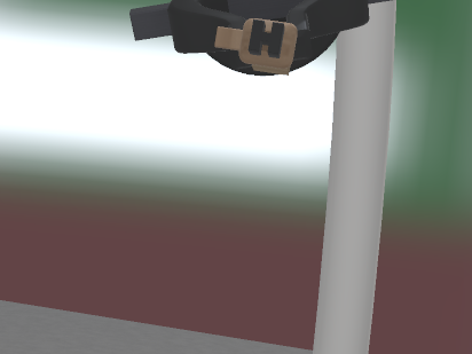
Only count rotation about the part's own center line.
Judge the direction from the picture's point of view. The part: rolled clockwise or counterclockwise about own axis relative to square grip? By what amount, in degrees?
Clockwise, 17°
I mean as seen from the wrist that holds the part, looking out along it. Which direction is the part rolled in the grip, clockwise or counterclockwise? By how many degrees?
Counterclockwise, 17°
